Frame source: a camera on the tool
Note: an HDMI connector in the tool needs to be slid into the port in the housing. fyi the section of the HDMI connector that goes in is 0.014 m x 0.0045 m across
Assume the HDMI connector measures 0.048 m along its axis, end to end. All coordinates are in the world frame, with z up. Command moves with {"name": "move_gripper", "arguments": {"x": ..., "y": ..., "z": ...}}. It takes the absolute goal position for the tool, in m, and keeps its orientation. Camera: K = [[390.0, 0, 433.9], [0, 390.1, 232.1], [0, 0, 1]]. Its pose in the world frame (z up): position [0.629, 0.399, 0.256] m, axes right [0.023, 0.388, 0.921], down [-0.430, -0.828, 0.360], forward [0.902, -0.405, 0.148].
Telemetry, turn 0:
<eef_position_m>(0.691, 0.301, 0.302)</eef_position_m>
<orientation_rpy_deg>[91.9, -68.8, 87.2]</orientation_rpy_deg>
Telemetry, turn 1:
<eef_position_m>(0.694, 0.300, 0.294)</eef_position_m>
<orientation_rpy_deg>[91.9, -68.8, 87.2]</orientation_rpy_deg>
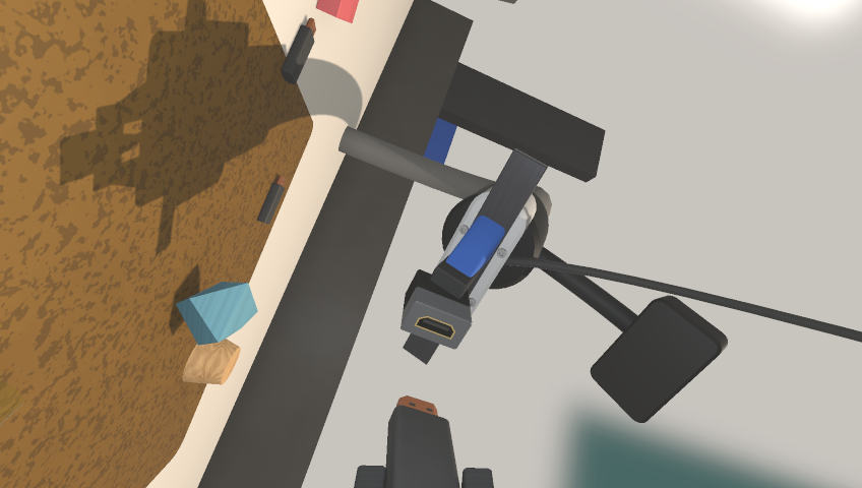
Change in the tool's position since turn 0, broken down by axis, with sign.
(0.003, -0.001, -0.008)
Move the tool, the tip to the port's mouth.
{"name": "move_gripper", "arguments": {"x": 0.720, "y": 0.314, "z": 0.295}}
